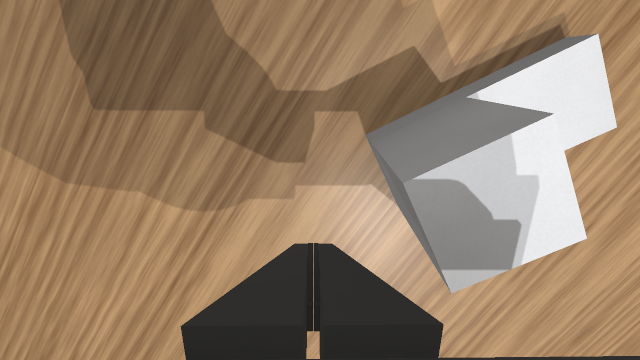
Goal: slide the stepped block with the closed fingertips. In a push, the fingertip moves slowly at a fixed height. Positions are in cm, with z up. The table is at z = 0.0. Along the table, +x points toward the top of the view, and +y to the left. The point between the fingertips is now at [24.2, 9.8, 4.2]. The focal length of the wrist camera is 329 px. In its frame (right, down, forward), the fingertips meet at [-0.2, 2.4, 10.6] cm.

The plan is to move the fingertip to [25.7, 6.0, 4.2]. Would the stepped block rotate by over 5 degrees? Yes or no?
No

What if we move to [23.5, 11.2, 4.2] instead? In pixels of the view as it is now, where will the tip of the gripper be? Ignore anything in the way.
[271, 272]
